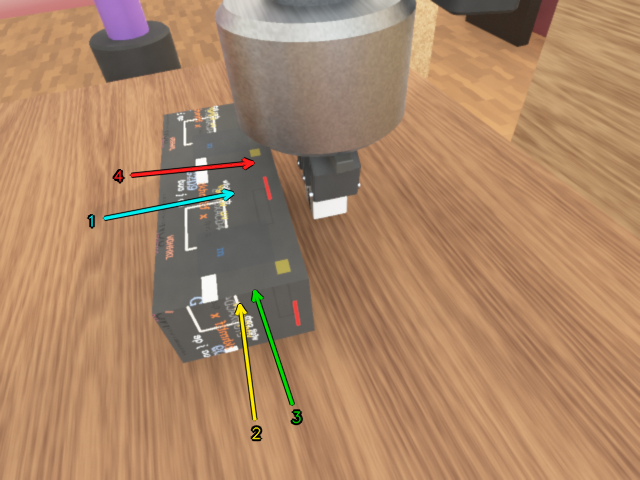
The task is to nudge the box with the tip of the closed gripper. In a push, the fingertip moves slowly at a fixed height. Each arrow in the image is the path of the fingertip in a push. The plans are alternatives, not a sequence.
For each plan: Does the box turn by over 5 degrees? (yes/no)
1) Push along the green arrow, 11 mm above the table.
no
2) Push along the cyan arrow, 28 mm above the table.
no
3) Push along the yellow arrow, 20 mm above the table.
no
